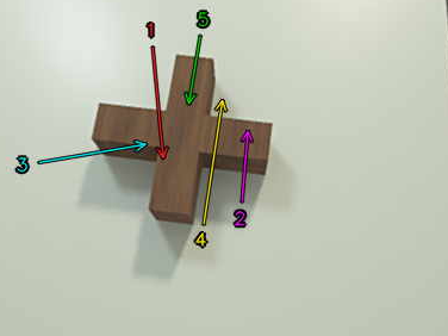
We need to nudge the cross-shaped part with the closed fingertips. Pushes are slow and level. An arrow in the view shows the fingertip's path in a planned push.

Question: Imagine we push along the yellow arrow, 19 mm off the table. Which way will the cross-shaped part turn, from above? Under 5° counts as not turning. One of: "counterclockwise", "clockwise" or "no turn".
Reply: counterclockwise
